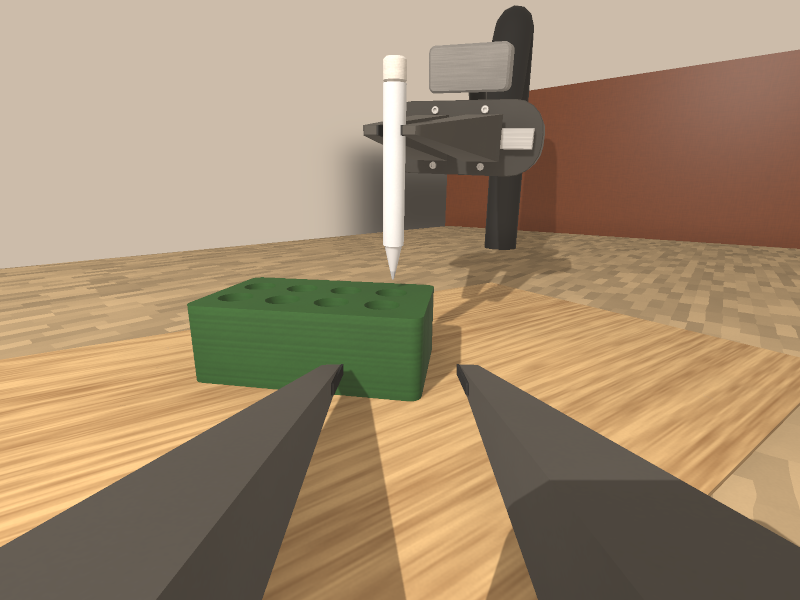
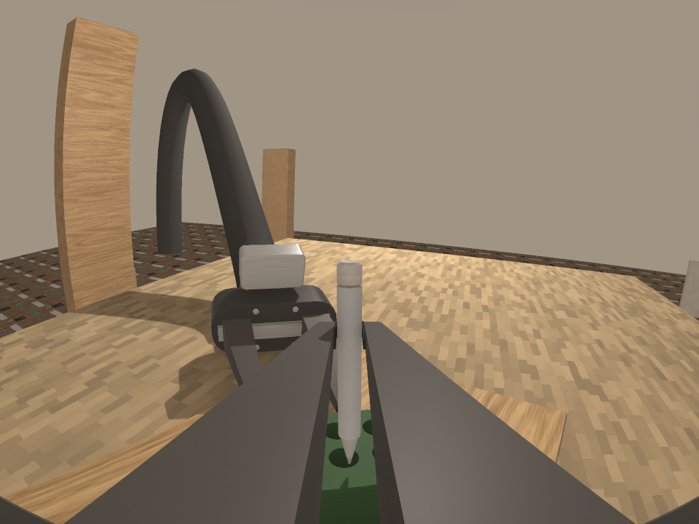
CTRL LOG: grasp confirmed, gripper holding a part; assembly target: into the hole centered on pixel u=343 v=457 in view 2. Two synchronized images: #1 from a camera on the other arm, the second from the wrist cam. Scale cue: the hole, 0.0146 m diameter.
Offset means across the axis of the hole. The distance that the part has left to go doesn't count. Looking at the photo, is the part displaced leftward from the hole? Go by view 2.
No
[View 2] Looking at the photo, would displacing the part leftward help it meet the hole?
Yes
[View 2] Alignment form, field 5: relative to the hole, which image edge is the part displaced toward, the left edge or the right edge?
Right edge
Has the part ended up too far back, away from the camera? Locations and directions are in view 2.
No
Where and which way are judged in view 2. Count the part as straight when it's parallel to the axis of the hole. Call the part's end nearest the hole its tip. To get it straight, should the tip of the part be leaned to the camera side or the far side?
Lean it 6° to the far side.
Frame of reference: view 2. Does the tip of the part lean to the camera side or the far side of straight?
It leans to the camera side, by 6°.
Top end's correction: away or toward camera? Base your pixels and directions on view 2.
toward
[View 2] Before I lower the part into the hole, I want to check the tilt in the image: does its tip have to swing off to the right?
No
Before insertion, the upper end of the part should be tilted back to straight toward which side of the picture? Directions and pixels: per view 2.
Right
